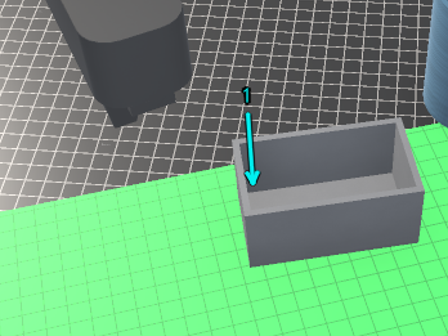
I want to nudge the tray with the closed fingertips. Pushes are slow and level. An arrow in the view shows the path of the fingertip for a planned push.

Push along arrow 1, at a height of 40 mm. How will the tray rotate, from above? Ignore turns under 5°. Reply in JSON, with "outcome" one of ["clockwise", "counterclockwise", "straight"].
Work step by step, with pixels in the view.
The push goes from [247, 114] to [252, 182].
In the view, it goes mostly down.
The center of mass is at [326, 196]. Projected to the push's height, it's at [326, 175].
The push's line passes left of the center of mass.
Pushing down, left of the center of mass, turns it counterclockwise.
Answer: {"outcome": "counterclockwise"}
